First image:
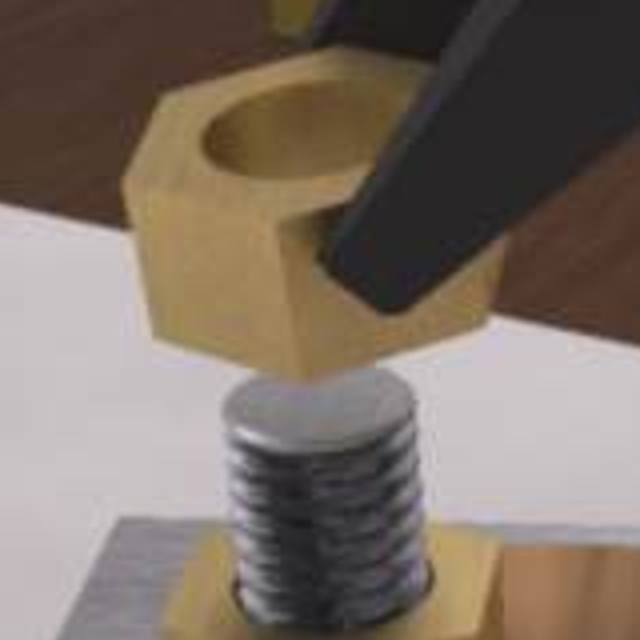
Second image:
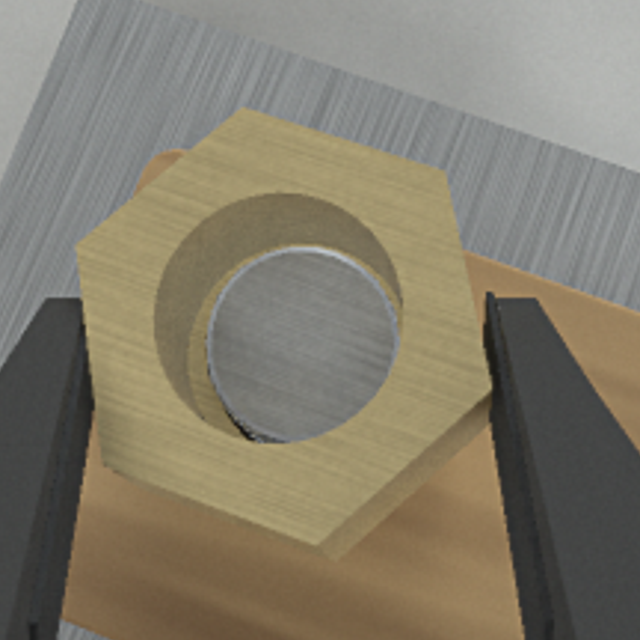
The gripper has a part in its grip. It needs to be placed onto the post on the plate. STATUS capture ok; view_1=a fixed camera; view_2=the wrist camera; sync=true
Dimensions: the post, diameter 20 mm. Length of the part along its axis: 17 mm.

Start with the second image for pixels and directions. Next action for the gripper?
Tilt the part's upper end 4° to the right and 5° toward the bottom of the picture, pivoting on its bottom. Shift the part 2.5 mm toward the top of the picture. Then slide it straight on.
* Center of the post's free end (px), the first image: (318, 398)
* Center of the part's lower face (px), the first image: (334, 287)
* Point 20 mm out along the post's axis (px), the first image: (302, 209)
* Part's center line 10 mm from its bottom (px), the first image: (319, 195)
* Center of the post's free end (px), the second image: (302, 342)
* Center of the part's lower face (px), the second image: (299, 354)
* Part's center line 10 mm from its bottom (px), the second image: (287, 332)
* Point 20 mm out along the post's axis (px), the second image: (295, 314)
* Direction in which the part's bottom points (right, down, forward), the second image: [0.11, 0.38, 0.92]
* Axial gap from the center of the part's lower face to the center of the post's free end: 11.6 mm
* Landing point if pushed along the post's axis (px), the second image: (303, 368)
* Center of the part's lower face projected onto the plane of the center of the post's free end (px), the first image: (342, 394)
